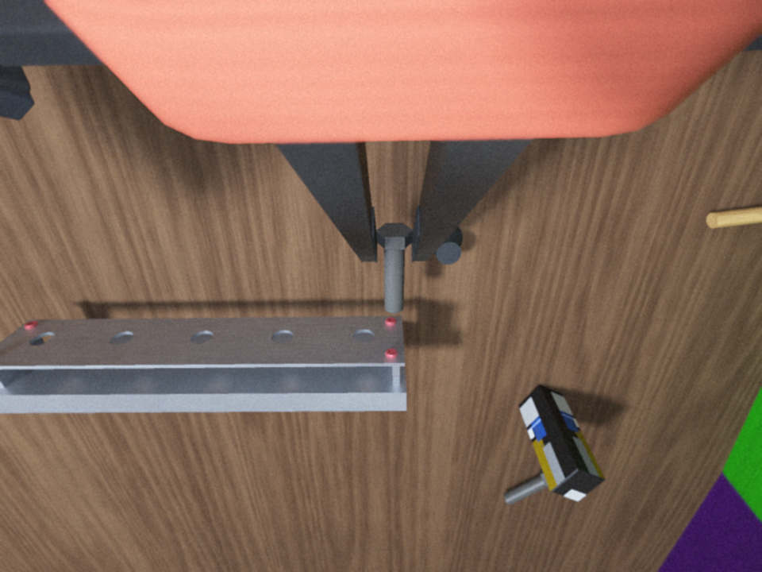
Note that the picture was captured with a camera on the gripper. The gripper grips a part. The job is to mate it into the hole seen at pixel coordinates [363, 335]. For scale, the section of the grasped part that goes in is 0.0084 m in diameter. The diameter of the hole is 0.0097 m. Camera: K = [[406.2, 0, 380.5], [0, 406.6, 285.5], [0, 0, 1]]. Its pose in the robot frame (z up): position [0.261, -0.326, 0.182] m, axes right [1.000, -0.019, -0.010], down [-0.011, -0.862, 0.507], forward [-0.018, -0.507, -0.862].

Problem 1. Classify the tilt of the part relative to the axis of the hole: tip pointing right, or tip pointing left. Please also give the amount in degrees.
left, 0.2°
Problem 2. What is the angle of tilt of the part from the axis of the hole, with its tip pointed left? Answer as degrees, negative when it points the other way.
0.2
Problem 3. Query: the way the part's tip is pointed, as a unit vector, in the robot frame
[-0.01, -1.00, -0.08]
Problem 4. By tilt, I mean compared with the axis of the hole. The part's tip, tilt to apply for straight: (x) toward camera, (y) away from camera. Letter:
x
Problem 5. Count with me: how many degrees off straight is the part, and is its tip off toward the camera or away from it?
4.5 degrees, away from the camera.
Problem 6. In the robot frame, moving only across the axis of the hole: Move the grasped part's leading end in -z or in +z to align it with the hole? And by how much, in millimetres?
+z, 1.8 mm
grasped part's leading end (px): (394, 308)
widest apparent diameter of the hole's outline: 21 px
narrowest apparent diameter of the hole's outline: 13 px
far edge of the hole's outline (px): (363, 329)
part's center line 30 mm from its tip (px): (394, 248)
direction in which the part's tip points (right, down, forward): [0.01, 0.82, 0.57]
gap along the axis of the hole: 13.7 mm
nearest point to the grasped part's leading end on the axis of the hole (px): (362, 310)
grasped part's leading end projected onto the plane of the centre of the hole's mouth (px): (394, 333)
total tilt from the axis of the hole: 4.5°
